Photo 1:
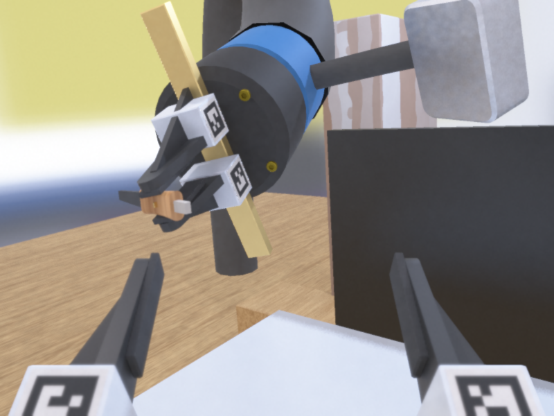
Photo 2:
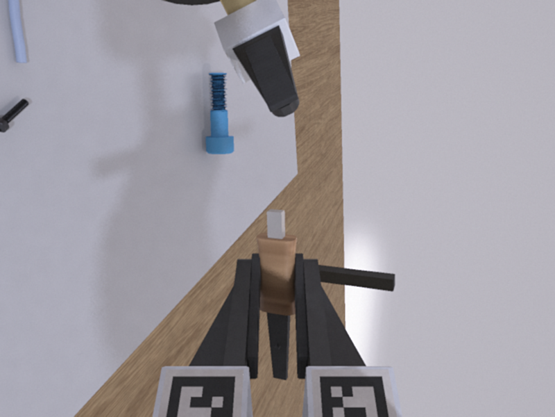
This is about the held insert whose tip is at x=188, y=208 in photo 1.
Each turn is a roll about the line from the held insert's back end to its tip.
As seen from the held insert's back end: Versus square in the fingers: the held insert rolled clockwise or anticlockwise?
Anticlockwise
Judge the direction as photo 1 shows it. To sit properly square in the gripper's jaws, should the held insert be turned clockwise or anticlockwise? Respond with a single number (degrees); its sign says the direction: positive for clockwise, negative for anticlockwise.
-21
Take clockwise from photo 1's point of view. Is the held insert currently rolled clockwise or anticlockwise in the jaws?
Clockwise
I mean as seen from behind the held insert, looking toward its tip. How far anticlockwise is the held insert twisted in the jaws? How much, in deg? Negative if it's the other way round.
21
